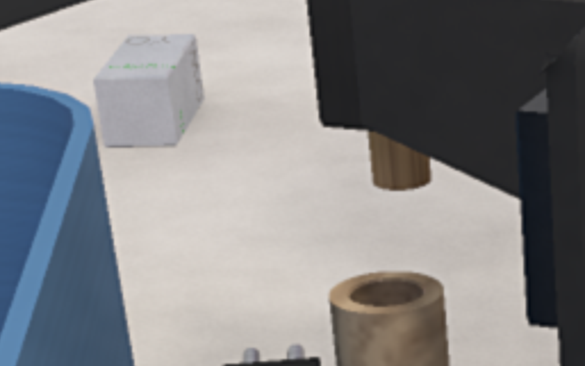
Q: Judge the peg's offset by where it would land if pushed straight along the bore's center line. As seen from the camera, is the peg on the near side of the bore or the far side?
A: near
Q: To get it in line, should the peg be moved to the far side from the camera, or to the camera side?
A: To the far side from the camera, 5 mm.
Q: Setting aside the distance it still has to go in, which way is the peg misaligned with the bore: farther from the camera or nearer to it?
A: Nearer
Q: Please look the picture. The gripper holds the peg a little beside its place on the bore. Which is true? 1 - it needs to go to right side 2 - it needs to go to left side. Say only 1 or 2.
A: 2
